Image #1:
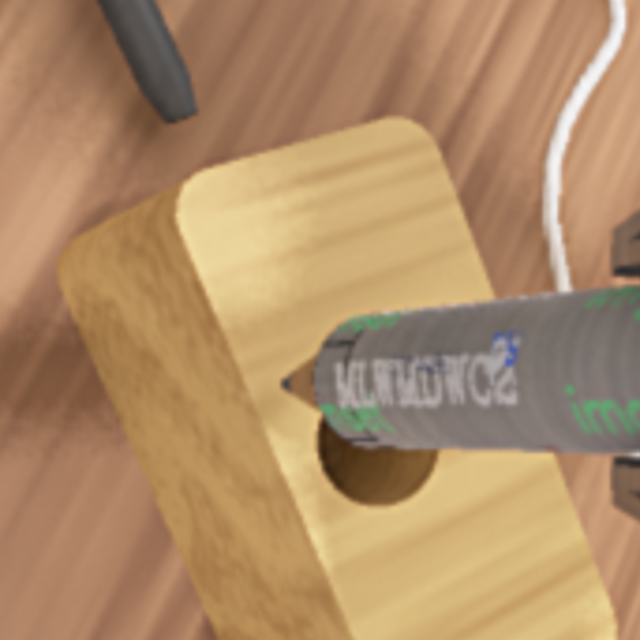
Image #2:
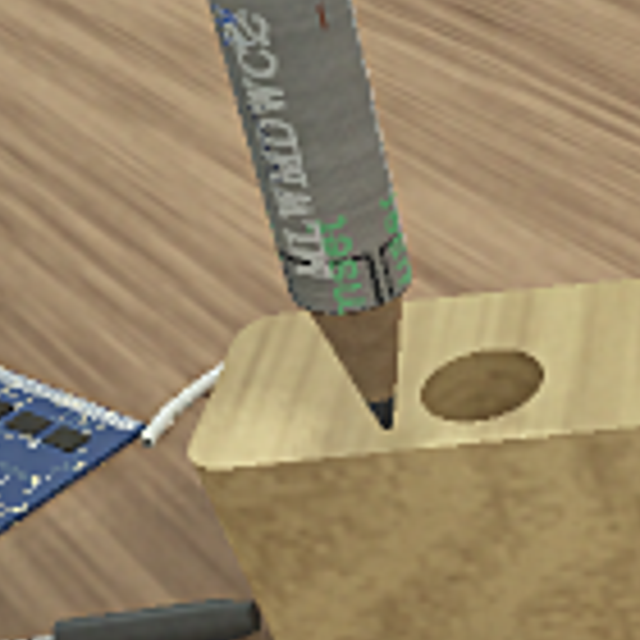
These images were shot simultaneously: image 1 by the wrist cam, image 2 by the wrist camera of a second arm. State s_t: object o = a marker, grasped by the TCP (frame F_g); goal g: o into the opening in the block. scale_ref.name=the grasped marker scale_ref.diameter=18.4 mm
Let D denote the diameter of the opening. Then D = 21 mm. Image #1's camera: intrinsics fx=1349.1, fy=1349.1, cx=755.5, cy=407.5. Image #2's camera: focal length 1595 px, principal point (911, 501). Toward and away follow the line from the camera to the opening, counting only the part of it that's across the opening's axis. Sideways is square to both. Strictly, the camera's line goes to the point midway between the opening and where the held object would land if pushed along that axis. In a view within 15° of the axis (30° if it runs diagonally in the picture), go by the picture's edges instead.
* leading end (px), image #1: (286, 384)
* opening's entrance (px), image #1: (379, 441)
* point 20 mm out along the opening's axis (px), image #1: (439, 437)
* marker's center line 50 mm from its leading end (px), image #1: (468, 376)
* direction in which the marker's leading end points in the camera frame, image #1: [-0.70, 0.01, 0.71]
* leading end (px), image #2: (387, 426)
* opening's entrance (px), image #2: (482, 384)
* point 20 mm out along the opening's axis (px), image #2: (453, 285)
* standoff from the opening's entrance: 0.13 cm
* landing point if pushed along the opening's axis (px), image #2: (389, 432)
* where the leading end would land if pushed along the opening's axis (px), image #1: (283, 384)

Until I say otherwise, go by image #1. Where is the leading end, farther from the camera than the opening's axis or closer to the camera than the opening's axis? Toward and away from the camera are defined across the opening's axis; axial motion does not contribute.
closer

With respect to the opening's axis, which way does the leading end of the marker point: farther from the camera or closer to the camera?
closer

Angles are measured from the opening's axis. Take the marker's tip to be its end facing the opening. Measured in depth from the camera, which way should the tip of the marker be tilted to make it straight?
Away from the camera

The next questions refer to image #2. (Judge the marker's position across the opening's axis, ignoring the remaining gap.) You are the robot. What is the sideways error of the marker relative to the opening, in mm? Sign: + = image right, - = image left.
-16.8 mm
